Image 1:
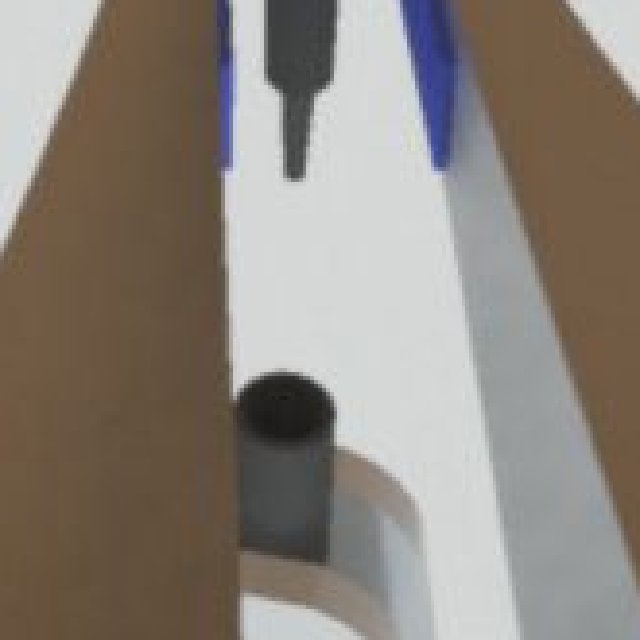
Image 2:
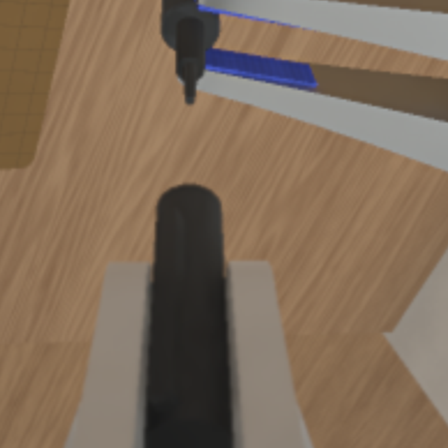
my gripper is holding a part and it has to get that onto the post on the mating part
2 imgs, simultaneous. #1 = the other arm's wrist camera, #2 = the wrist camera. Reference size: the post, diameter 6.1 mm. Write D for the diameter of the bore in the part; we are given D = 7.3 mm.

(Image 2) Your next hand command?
It's lined up and straight, so guide it straight on.
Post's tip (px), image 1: [294, 175]
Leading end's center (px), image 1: [284, 408]
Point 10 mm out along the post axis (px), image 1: [290, 265]
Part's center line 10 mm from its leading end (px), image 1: [281, 483]
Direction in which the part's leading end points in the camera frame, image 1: [-0.01, -0.84, -0.54]
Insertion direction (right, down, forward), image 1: [0.00, -0.84, -0.54]
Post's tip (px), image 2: [190, 100]
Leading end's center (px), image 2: [189, 208]
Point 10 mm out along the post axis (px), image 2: [189, 135]
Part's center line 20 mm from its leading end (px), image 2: [188, 321]
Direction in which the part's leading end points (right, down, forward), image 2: [-0.01, -0.48, 0.88]
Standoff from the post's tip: 27 mm
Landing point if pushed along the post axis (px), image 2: [189, 100]
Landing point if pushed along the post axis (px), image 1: [294, 174]
